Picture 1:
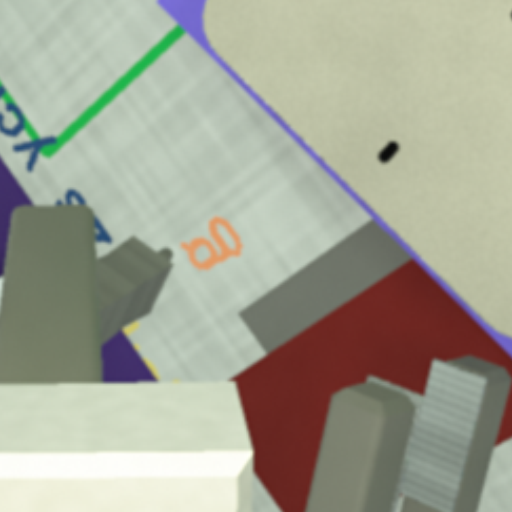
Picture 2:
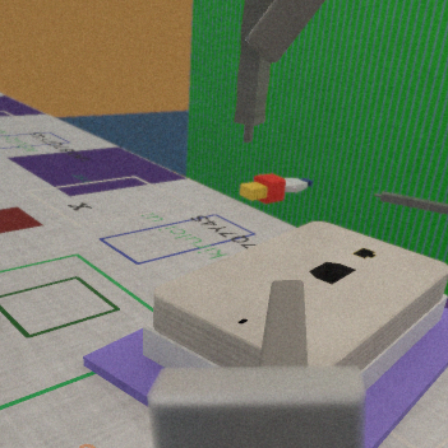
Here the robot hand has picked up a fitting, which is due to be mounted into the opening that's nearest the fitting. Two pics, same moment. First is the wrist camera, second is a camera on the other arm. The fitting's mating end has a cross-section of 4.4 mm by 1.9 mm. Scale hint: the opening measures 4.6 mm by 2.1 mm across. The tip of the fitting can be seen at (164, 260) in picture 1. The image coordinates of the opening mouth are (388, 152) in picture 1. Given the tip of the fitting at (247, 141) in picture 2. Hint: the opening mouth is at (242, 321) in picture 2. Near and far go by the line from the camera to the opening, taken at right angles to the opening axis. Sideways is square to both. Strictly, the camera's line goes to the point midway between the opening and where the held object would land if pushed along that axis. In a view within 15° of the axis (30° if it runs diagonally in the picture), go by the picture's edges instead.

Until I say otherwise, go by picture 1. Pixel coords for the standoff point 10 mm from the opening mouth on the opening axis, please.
(364, 166)

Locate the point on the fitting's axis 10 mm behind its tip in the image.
(126, 284)

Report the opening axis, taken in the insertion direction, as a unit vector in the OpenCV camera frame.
[0.61, -0.29, 0.74]

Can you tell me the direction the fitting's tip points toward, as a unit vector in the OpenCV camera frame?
[0.60, -0.32, 0.73]

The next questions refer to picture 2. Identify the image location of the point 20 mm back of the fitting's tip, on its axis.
(253, 75)

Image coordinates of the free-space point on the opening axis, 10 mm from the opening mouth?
(245, 298)

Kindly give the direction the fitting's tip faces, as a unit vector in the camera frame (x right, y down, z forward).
[-0.11, 0.85, 0.52]

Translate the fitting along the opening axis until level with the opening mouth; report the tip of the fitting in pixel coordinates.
(231, 319)

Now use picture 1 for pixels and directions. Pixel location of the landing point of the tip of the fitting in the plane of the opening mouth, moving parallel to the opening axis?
(364, 145)

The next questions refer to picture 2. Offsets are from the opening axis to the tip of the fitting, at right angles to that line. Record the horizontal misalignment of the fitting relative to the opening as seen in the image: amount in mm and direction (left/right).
4 mm left

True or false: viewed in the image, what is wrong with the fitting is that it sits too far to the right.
False

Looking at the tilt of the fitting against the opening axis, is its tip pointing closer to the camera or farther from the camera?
Farther

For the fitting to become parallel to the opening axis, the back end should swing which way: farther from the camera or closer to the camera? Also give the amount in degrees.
2 deg farther

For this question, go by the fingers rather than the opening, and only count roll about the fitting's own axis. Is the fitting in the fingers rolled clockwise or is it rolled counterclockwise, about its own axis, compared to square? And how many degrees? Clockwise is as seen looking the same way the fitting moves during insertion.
26 deg clockwise

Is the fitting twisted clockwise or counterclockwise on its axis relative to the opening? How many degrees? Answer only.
13 deg counterclockwise

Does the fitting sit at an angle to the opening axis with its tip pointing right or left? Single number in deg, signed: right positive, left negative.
0

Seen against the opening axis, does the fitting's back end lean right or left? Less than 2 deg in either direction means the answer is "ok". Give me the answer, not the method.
ok
